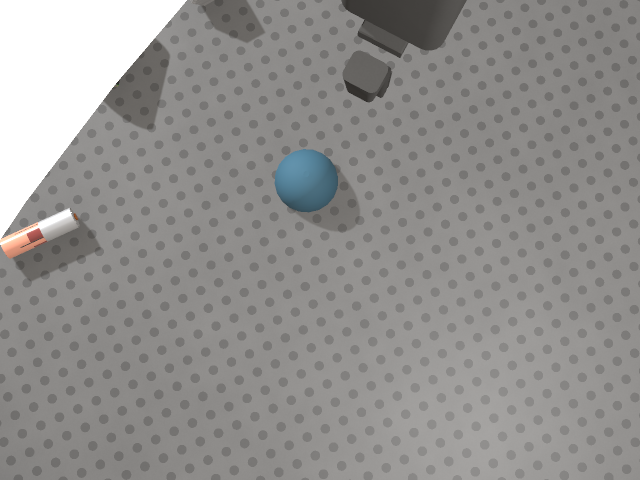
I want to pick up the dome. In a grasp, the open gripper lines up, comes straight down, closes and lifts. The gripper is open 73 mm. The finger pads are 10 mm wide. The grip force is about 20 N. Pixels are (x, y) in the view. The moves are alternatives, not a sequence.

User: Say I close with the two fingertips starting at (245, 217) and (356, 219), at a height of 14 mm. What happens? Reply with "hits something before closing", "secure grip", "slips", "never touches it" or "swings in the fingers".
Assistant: never touches it

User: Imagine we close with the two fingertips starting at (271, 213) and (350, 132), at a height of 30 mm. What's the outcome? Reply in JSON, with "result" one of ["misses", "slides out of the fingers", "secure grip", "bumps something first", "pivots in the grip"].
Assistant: {"result": "misses"}

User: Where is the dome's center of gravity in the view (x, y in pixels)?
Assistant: (306, 178)
